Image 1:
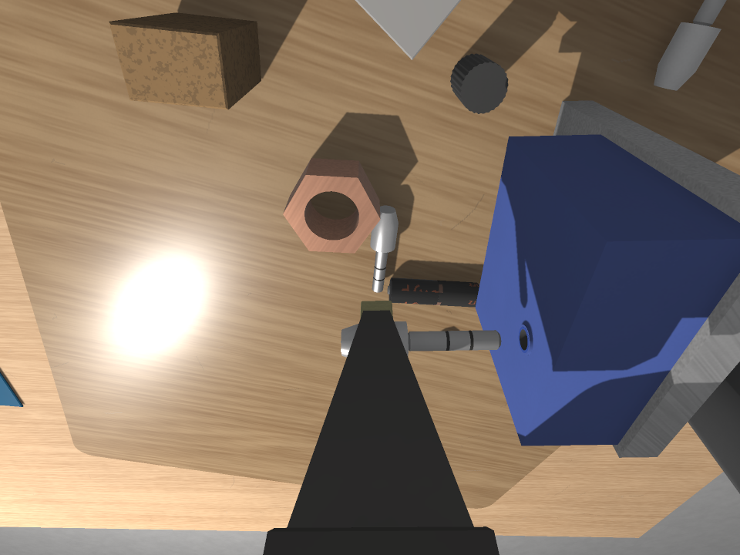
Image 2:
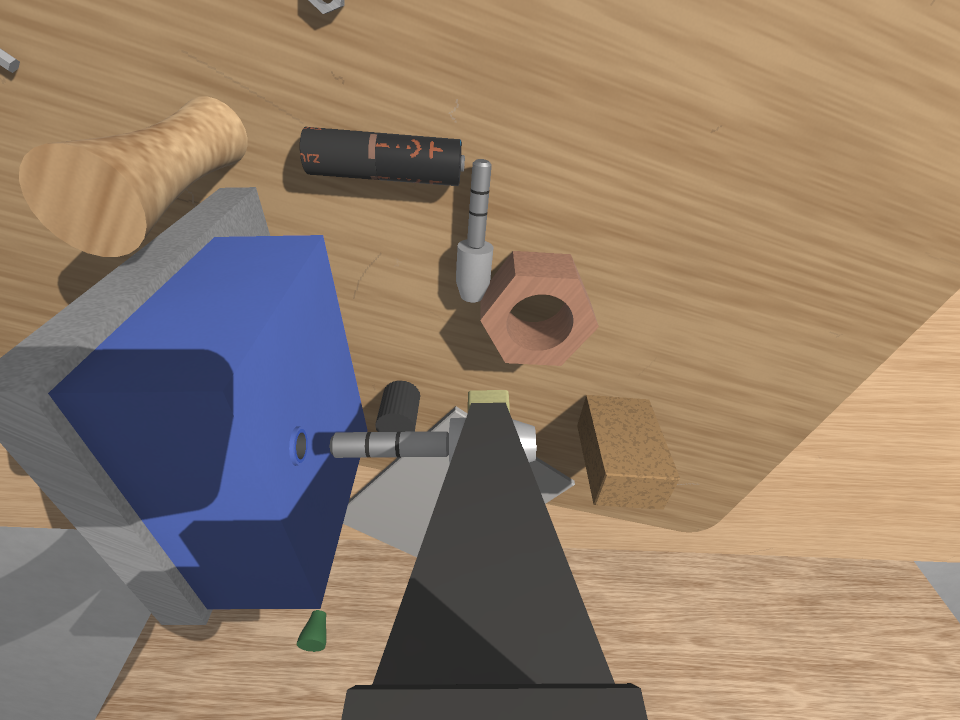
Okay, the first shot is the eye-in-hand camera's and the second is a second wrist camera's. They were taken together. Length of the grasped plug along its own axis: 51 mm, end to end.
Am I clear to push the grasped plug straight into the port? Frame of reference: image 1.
Yes. It's lined up and straight, so slide it straight in.
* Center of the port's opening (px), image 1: (523, 339)
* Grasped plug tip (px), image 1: (498, 339)
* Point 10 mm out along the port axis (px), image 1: (492, 340)
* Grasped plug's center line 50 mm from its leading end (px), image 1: (345, 342)
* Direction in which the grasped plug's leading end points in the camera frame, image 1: [1.00, -0.02, -0.01]
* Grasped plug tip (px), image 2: (332, 445)
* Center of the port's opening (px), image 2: (301, 445)
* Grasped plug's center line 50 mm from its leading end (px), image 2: (530, 443)
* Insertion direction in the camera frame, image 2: [-1.00, 0.01, 0.02]
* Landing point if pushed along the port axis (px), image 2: (301, 445)
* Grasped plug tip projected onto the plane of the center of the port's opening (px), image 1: (523, 339)
